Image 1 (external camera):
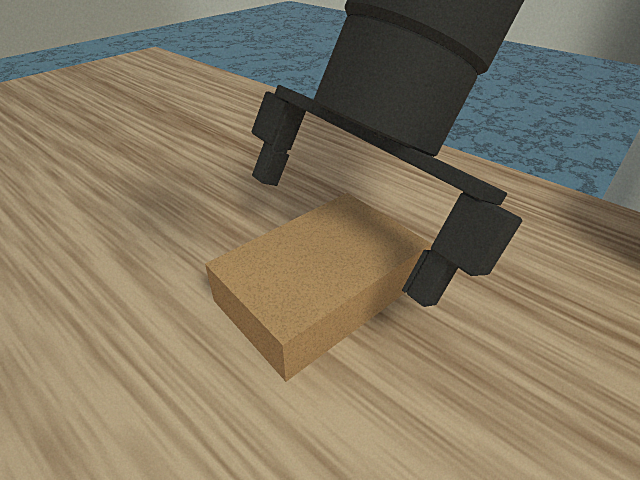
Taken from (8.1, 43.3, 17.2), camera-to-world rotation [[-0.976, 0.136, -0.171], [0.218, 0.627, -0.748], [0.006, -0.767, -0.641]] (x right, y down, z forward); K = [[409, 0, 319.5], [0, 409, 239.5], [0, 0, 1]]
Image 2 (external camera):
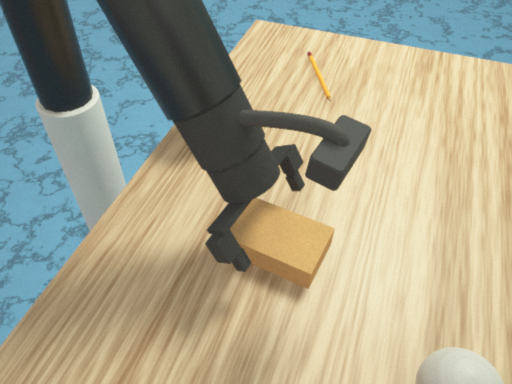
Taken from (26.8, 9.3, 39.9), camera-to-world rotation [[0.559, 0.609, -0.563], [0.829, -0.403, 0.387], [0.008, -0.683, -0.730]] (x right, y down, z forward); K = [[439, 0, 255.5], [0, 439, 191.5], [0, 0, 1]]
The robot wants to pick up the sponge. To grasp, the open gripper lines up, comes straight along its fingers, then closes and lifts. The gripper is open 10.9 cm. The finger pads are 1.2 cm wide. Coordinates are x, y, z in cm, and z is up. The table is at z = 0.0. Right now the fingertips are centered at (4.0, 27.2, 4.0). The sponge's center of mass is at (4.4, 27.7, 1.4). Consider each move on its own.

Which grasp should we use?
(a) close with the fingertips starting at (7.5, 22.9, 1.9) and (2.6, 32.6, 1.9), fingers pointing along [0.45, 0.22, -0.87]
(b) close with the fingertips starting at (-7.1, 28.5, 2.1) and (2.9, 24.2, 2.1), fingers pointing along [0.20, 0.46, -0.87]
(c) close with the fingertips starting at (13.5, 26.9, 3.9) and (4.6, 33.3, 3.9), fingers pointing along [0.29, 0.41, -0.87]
(a)

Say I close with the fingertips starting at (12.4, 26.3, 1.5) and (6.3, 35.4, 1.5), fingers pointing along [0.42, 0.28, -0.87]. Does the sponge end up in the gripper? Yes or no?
Yes

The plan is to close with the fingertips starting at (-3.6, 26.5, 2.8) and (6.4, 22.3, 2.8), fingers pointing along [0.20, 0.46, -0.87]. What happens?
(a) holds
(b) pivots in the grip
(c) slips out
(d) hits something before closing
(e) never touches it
c

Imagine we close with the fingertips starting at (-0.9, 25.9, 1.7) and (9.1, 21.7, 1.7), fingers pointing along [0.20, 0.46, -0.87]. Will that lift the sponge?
No

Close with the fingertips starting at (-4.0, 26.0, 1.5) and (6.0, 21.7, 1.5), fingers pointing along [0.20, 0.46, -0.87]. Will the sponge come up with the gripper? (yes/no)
no

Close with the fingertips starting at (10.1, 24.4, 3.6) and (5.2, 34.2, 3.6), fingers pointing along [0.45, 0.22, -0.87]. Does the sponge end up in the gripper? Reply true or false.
false
